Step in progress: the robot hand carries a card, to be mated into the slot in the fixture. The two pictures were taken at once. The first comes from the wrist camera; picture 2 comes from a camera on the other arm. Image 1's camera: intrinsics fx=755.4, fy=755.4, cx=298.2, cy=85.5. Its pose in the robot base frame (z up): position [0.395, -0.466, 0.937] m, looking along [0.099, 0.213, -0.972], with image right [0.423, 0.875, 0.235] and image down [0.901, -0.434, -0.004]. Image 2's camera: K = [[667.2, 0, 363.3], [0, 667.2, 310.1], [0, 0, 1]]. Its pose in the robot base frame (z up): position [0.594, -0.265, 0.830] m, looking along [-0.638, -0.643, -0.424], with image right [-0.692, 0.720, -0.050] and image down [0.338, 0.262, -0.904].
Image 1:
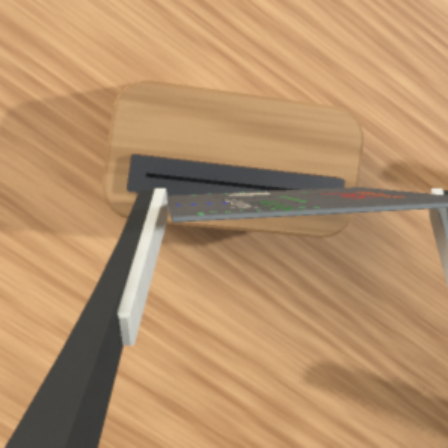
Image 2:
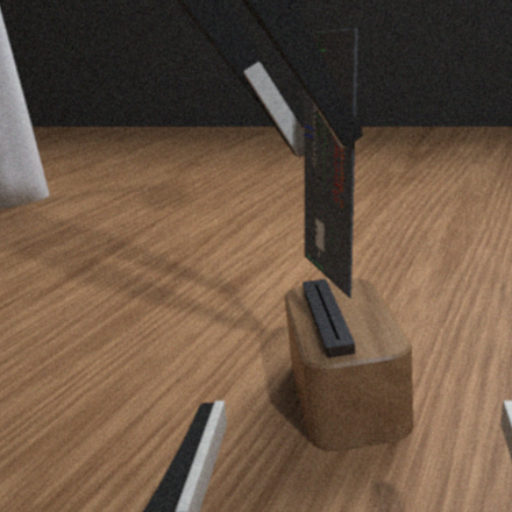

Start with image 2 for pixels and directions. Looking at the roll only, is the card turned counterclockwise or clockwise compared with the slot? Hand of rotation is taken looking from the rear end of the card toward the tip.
Counterclockwise
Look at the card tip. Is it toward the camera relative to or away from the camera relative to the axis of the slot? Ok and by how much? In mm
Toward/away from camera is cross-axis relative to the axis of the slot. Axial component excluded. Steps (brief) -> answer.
Tip at [325, 275], slot at [326, 309]
Gap along the axis ≈ 16.1 mm
Pushed straight in, it lands at [328, 313]
Its miss has a component of 4.6 px toward the camera
Scale that way ≈ 1.07 px/mm
Offset = 4.6 / 1.07 = 4.3 mm
So: Toward, 4.3 mm
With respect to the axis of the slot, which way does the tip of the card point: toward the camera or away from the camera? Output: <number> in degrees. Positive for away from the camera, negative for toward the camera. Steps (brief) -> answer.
Tip at [325, 275]
50 mm back along its center line: [326, 141]
If it were straight, that would be at [315, 143]
The difference has a component of 2.0 px away from the camera
At about 0.55 px/mm, that's 2.0 / 0.55 = 3.6 mm
Its rear end leans asin(3.6 / 50) = 4° that way, so its tip points toward the camera
So: -4
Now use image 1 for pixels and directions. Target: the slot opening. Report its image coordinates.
[239, 185]
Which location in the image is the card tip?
[265, 193]
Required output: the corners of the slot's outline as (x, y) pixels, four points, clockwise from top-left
[149, 173], [325, 192], [324, 196], [149, 177]
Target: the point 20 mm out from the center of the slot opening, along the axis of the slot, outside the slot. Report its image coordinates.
[251, 194]
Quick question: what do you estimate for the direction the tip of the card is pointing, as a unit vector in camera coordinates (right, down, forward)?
[-0.19, 0.10, 0.98]
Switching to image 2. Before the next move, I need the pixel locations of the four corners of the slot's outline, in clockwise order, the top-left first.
[314, 285], [317, 284], [339, 338], [336, 338]
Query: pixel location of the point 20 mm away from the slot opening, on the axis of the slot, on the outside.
[322, 262]
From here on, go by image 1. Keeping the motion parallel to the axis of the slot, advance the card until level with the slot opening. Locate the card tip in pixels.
[254, 185]
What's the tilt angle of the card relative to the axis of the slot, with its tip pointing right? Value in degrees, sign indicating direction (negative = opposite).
3
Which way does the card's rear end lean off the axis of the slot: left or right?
Left
